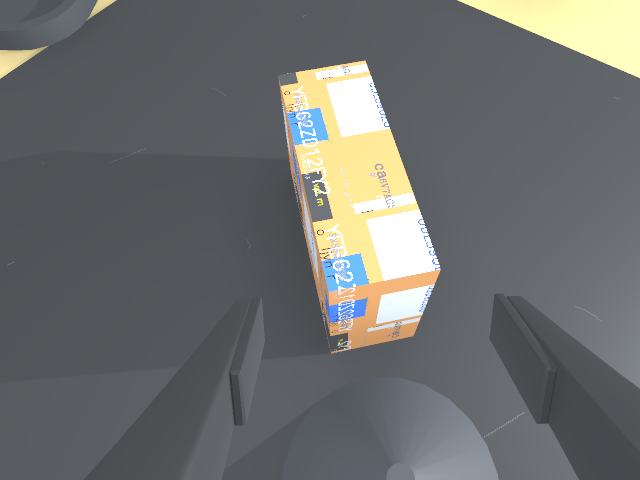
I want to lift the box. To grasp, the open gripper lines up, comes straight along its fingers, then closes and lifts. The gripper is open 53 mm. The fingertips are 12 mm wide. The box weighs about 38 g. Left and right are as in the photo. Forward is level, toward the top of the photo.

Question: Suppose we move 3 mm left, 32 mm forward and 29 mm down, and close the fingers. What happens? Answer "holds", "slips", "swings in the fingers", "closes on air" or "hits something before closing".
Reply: holds

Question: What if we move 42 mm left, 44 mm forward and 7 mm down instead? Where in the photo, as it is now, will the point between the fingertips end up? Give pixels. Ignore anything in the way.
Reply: (220, 185)

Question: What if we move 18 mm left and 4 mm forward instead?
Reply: (301, 301)
